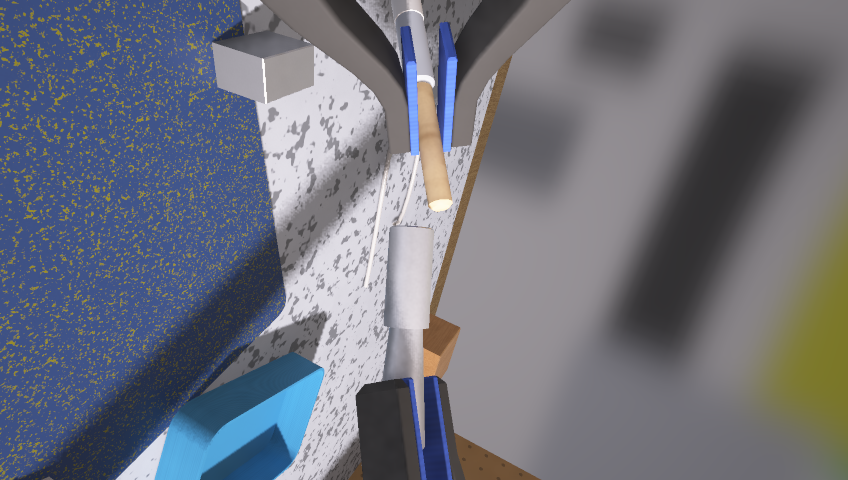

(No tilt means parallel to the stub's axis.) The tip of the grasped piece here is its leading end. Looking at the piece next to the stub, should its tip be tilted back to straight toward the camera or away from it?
Its tip should be tilted back away from the camera.
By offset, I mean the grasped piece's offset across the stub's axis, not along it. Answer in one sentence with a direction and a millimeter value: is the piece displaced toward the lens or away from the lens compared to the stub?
It is displaced 1 mm toward the lens.
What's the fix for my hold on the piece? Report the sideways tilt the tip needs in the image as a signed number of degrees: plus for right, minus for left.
-12.1°
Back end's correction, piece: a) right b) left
a
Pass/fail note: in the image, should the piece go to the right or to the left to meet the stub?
To the right
